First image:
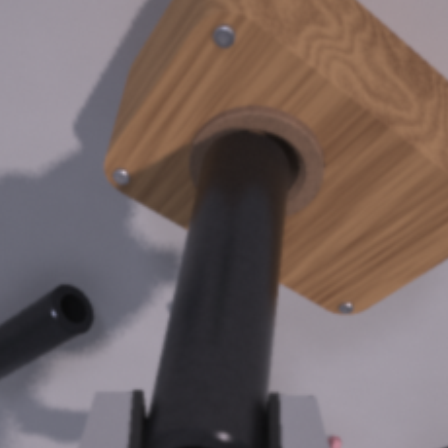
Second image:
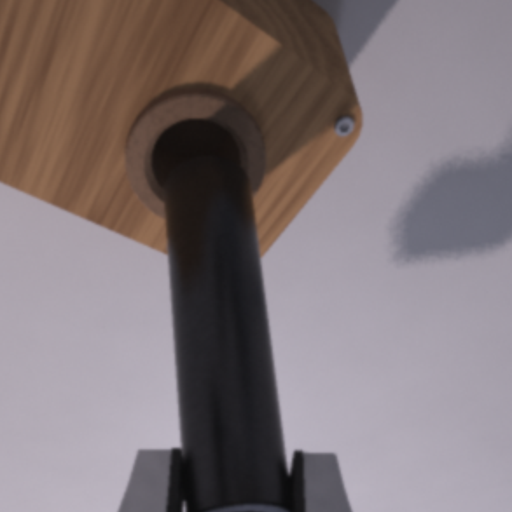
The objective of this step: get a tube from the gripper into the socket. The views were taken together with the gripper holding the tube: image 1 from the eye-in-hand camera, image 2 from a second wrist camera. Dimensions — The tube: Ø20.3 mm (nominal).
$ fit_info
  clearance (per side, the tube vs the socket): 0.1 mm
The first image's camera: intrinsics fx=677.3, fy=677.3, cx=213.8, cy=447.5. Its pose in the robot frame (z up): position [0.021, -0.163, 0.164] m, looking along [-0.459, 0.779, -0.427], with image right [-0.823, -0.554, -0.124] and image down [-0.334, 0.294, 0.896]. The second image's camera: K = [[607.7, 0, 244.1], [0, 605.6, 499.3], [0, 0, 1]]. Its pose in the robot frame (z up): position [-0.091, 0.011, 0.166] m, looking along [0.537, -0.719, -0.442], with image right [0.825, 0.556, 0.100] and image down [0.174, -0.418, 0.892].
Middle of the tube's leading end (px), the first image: x=245, y=172
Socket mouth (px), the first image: x=255, y=172
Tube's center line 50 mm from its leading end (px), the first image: x=220, y=334
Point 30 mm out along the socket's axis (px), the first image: x=241, y=272
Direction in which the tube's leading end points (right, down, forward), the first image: [0.12, -0.83, 0.54]
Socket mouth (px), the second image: x=196, y=168
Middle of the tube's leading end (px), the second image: x=207, y=193
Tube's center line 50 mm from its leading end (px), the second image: x=226, y=384
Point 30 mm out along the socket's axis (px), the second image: x=206, y=262
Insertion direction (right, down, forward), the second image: [-0.10, -0.89, 0.44]
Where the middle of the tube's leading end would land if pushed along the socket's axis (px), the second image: x=206, y=181
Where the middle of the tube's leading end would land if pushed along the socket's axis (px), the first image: x=247, y=159
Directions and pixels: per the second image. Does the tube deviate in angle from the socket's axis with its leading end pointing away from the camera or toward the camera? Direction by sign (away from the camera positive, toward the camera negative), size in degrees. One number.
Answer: -8
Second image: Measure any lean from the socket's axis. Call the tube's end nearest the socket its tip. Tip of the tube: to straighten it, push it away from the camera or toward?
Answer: Away
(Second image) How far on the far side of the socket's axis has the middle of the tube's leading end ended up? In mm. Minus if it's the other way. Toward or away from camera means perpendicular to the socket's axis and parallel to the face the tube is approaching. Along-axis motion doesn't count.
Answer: 3.6
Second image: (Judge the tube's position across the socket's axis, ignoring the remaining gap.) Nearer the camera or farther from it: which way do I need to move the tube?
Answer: Nearer the camera.
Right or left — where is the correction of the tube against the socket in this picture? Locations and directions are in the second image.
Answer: Left
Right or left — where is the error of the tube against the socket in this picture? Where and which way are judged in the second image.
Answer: Right
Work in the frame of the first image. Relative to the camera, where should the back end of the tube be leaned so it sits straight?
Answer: Away from the camera
